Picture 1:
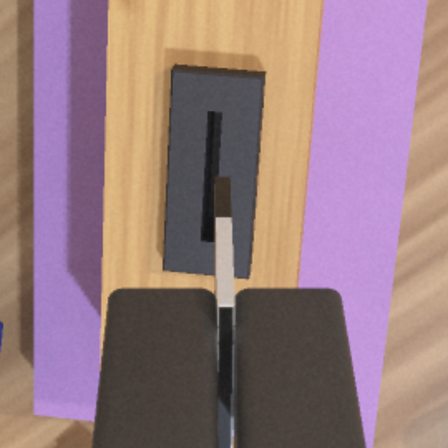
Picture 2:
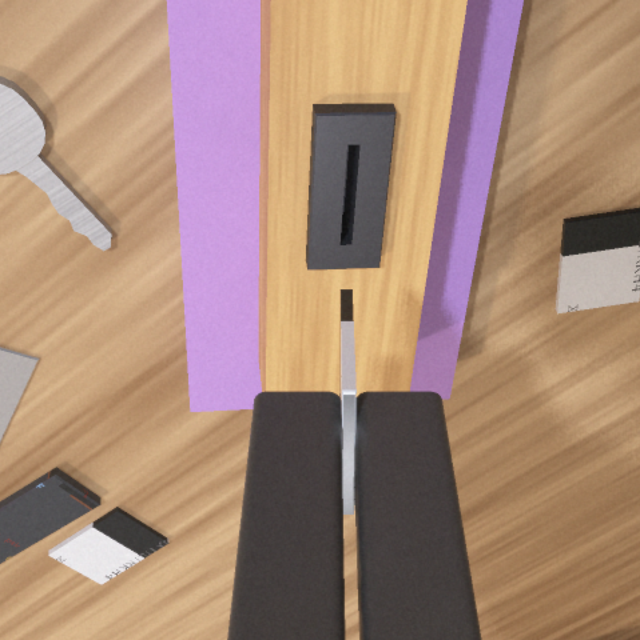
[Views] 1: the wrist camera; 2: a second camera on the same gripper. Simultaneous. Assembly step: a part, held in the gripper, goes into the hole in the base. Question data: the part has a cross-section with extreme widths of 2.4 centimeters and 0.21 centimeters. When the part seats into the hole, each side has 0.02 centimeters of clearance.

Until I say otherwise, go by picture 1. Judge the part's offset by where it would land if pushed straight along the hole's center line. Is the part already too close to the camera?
Yes
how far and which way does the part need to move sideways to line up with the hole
5 mm left
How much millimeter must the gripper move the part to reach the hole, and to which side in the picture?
5 mm to the left
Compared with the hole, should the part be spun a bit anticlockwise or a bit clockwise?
clockwise
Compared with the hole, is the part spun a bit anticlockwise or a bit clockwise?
anticlockwise
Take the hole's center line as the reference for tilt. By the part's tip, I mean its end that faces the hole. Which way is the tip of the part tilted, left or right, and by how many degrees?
Left, 10 degrees
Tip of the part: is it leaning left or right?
Left.
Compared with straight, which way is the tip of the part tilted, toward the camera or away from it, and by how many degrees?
Toward the camera, 8°
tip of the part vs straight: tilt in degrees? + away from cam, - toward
-8°
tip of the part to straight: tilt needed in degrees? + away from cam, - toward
+8°
